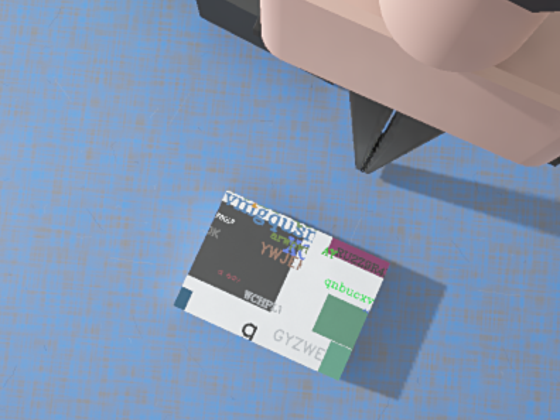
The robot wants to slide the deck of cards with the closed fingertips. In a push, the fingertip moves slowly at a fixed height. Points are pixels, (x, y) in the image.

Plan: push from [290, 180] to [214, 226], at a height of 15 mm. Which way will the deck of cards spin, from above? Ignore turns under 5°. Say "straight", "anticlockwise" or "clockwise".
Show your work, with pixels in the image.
In the image, it goes mostly left.
The center of mass is at [281, 285].
The push's line passes above the center of mass.
Pushing left, above the center of mass, turns it counterclockwise.
Answer: anticlockwise
